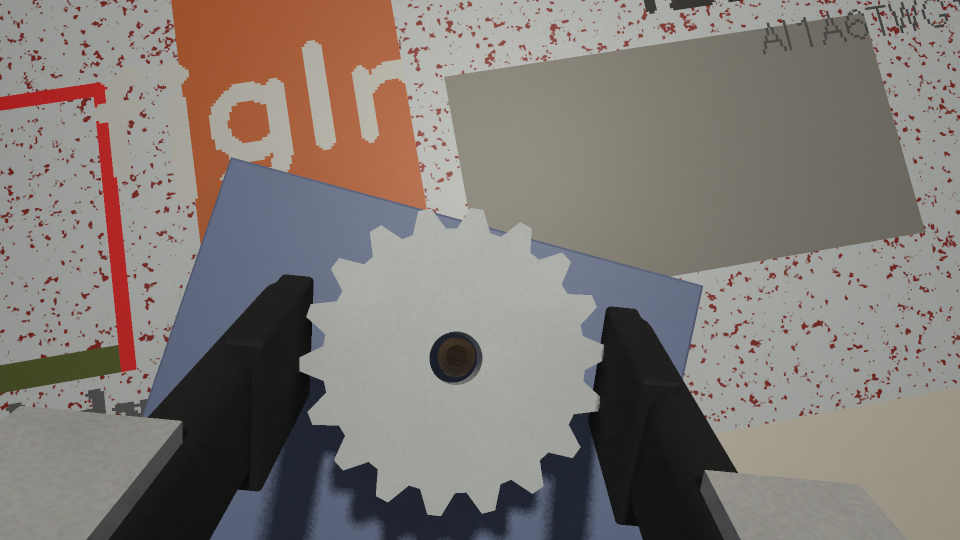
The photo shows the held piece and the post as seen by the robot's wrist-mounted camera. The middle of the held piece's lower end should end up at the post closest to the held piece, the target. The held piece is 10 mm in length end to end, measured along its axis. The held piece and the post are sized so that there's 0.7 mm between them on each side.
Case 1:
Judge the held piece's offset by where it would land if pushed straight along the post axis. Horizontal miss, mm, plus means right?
-1 mm

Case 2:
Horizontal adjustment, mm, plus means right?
1 mm

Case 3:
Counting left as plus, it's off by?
1 mm

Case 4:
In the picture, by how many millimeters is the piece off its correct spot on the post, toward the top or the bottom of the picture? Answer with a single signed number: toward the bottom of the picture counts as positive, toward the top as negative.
+1 mm

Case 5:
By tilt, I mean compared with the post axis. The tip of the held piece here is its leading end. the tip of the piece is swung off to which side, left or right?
left

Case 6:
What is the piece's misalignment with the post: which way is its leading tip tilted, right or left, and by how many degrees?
Left, 3 degrees

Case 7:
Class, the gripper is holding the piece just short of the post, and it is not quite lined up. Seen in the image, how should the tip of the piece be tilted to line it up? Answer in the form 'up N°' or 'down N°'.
down 3°

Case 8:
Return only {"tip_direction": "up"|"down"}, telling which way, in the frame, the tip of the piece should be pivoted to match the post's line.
{"tip_direction": "down"}
